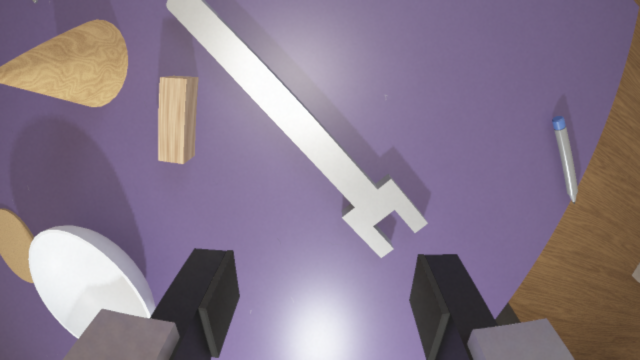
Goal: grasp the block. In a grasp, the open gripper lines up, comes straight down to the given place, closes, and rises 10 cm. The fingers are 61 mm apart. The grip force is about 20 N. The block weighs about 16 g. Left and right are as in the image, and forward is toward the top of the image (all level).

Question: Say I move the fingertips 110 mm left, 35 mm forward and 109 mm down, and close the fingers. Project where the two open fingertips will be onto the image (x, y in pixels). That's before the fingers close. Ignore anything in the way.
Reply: [126, 125] and [203, 122]

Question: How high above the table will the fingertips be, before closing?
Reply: 29 mm

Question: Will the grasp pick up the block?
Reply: No

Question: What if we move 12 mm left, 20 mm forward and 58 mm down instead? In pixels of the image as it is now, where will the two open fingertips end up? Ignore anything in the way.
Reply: [240, 166] and [366, 169]

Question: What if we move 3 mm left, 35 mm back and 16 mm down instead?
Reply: [249, 314] and [387, 317]
